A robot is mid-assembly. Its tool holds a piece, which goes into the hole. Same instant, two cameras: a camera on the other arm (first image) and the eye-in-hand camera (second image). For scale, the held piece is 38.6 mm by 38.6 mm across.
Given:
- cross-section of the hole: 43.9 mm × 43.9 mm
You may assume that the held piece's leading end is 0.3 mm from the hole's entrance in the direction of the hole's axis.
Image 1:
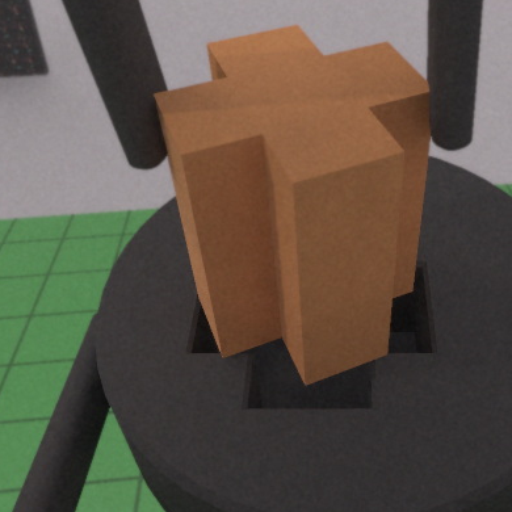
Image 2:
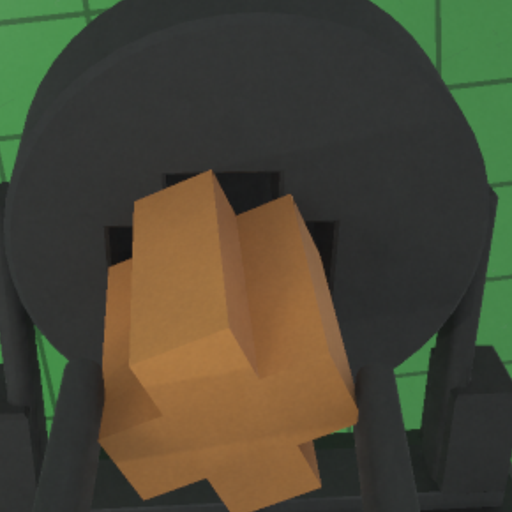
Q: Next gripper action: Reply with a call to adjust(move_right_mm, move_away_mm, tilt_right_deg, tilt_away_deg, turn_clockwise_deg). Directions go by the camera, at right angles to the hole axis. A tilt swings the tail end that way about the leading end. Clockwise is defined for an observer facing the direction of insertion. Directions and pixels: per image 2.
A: adjust(1.3, 2.7, 0, 0, 24)
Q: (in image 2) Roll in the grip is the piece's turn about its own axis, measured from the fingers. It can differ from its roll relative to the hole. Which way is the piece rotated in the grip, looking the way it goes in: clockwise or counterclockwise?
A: counterclockwise
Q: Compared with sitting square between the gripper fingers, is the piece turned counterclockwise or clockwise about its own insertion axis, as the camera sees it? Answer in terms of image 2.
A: Counterclockwise
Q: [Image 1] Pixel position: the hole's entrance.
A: (313, 304)
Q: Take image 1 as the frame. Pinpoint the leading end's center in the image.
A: (306, 293)
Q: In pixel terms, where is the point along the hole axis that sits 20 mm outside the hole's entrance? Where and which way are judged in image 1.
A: (309, 230)
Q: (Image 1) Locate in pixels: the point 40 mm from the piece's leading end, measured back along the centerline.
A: (297, 123)
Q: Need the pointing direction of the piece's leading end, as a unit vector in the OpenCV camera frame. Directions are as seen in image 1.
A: [0.00, 0.71, 0.70]
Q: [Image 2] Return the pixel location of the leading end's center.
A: (215, 261)
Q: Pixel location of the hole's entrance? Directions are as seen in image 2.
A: (222, 270)
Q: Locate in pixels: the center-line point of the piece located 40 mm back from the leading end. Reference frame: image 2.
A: (229, 405)
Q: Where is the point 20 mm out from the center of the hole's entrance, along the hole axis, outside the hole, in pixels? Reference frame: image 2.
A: (229, 336)
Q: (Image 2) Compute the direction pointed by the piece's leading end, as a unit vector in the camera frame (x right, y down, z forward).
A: [-0.09, -0.56, 0.82]
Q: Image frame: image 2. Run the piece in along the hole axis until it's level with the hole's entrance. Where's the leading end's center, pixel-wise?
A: (215, 260)
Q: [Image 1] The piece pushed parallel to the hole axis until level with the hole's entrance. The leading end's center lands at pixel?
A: (306, 294)
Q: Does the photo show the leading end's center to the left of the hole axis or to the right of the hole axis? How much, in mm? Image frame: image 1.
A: left, 1.3 mm
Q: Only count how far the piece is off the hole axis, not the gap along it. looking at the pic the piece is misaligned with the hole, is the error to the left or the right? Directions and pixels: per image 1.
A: to the left
